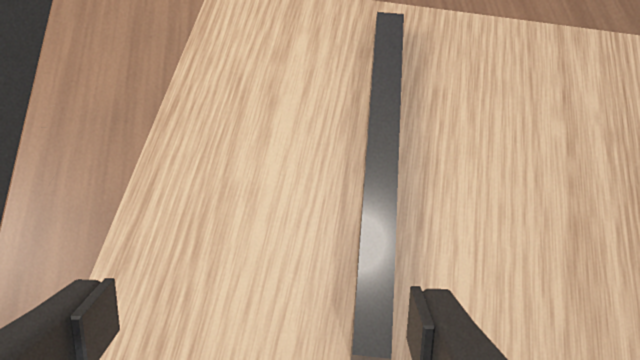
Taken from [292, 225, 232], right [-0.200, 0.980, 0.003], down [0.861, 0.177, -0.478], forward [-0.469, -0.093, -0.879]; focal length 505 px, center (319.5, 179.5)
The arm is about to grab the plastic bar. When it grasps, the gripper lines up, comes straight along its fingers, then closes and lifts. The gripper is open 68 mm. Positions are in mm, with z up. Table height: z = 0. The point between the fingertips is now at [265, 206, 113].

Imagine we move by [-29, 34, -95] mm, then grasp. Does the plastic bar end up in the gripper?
No.
